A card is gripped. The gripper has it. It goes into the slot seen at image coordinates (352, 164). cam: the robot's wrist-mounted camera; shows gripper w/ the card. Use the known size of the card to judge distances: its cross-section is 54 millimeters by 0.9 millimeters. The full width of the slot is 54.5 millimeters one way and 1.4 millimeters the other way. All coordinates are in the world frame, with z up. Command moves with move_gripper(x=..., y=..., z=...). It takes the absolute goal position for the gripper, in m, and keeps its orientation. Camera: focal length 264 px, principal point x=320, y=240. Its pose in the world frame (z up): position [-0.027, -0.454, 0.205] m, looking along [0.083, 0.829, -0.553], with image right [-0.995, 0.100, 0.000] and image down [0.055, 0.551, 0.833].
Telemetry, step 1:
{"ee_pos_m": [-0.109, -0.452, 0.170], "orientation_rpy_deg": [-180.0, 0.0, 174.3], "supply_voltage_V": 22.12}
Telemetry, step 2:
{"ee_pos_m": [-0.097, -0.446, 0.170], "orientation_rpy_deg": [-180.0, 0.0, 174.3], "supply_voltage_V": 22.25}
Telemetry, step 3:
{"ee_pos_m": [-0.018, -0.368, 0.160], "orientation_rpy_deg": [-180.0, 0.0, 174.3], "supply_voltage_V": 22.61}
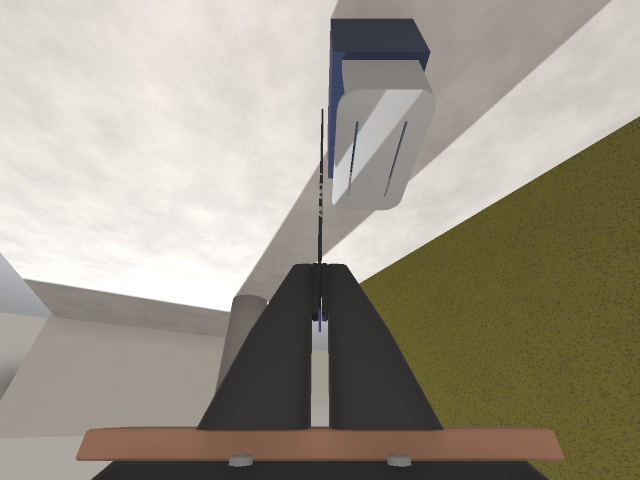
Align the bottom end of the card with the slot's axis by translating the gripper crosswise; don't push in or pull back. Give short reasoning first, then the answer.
Now at [-0.018, -0.368, 0.160]
Move by [-0.017, 0.010, 0.000]
x: -0.018 - 0.017 = -0.035
y: -0.368 + 0.010 = -0.358
z: 0.160 + 0.000 = 0.160
So: move_gripper(x=-0.035, y=-0.358, z=0.160)
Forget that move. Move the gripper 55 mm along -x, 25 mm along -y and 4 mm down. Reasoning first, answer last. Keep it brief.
Now at [-0.018, -0.368, 0.160]
Move by [-0.055, -0.025, -0.004]
x: -0.018 - 0.055 = -0.073
y: -0.368 - 0.025 = -0.393
z: 0.160 - 0.004 = 0.156
So: move_gripper(x=-0.073, y=-0.393, z=0.156)
